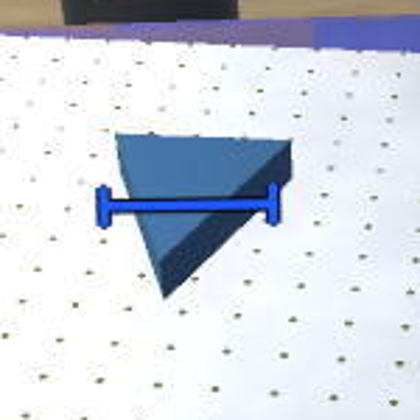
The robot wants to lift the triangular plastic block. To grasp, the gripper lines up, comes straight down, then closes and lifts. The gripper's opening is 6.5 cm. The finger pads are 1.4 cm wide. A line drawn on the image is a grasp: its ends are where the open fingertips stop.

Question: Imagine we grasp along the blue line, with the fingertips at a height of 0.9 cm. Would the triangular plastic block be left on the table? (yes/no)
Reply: no
